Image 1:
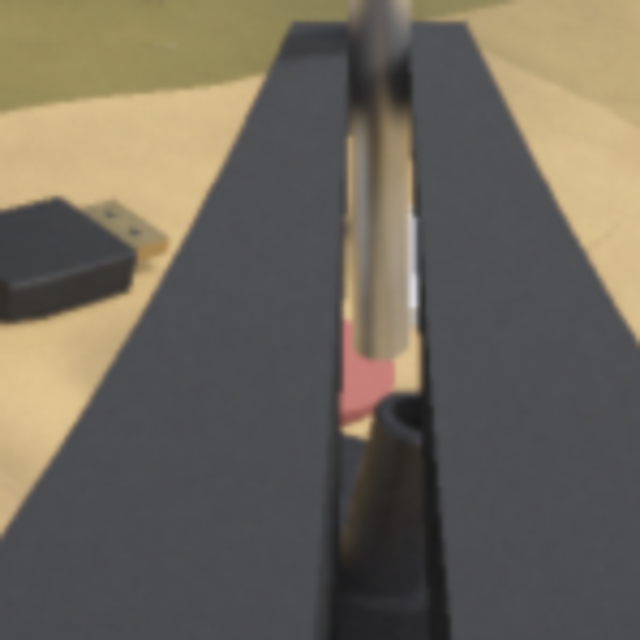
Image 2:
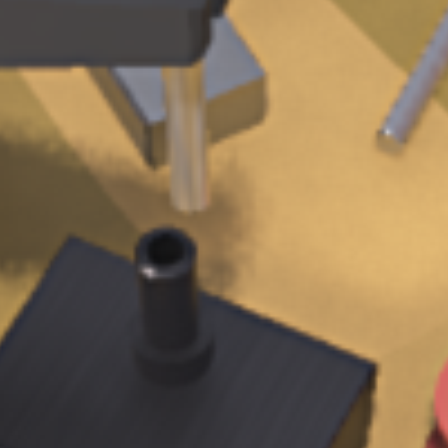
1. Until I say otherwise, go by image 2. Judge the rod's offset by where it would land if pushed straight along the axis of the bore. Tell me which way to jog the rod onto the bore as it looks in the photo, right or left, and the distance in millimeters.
Left, 4 millimeters

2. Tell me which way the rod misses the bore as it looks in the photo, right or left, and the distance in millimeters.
Right, 4 millimeters

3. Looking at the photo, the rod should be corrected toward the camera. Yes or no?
Yes

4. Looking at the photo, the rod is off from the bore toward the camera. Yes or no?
No

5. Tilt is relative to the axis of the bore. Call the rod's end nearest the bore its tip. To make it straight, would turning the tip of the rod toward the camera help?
No
